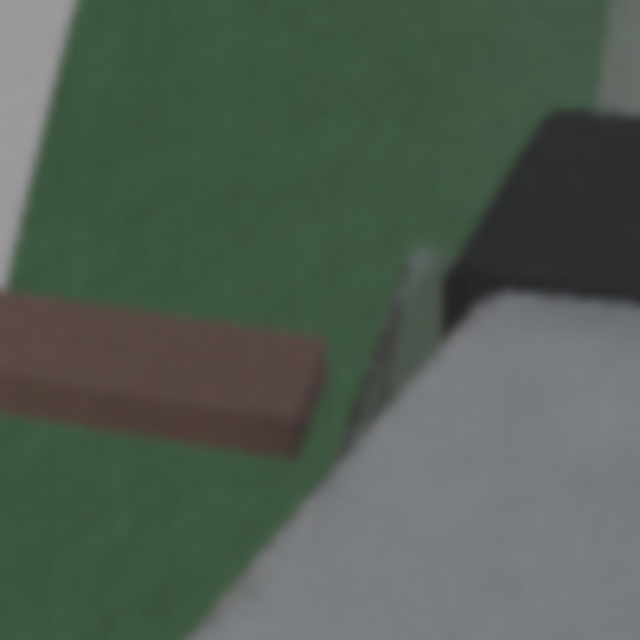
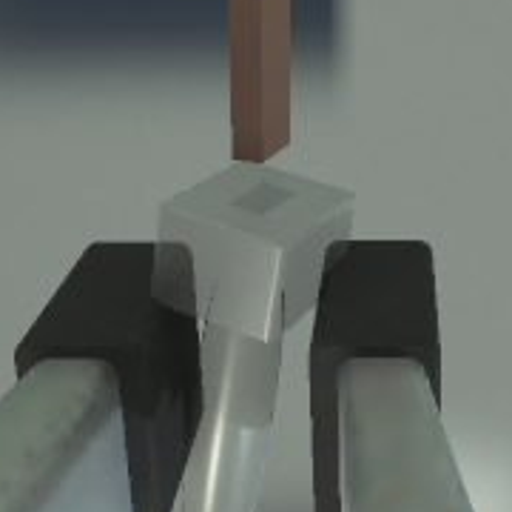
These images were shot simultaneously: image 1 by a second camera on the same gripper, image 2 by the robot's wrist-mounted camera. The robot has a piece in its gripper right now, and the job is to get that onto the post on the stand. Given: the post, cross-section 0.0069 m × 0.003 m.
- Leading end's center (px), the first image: [364, 421]
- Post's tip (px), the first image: [312, 398]
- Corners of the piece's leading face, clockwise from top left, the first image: [416, 237], [389, 396], [314, 610], [335, 452]
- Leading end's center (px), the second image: [263, 198]
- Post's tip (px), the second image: [262, 151]
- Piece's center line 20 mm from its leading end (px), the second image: [235, 387]
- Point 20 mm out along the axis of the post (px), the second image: [263, 347]
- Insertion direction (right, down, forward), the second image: [0.04, -0.92, -0.38]
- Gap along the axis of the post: 3.6 mm
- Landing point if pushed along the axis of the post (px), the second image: [263, 159]
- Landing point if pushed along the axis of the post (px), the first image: [299, 412]

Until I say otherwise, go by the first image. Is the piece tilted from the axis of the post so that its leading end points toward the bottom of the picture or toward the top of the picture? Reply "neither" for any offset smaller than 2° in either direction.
Up

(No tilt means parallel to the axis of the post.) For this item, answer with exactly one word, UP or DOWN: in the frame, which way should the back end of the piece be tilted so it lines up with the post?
UP

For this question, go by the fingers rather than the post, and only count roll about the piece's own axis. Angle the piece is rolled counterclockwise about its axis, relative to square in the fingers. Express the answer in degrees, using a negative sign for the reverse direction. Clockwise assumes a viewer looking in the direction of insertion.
20

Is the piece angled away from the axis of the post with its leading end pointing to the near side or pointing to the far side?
Near side

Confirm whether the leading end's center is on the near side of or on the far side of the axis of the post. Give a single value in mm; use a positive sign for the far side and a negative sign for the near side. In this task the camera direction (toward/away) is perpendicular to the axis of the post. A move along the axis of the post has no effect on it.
-2.5

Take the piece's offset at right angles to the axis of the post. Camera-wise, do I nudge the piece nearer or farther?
farther

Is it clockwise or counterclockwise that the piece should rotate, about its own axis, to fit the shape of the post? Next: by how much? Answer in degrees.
3° clockwise

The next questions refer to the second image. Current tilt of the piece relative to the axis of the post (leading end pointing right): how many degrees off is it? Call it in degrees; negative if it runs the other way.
8
